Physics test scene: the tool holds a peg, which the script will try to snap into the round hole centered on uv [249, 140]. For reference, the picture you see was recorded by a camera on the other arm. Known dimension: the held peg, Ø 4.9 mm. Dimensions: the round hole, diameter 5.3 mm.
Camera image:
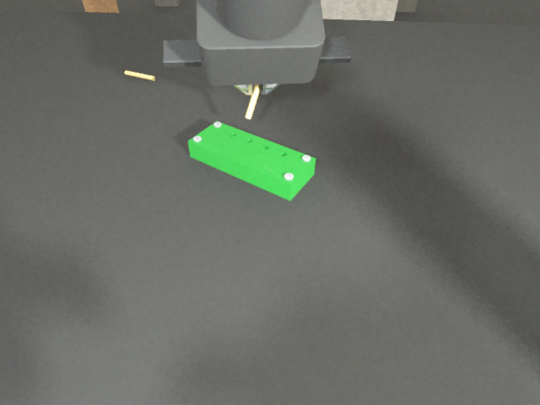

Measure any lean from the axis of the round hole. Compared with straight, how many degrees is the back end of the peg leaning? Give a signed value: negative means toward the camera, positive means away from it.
+19°

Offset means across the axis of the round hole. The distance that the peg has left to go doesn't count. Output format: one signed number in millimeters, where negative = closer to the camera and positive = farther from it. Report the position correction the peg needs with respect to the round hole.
-11.9

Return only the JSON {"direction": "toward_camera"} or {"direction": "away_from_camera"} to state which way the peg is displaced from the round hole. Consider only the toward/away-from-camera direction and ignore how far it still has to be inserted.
{"direction": "away_from_camera"}

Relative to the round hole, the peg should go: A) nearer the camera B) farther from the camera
A

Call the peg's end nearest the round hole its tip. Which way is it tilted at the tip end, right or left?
left

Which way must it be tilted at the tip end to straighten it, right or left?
right
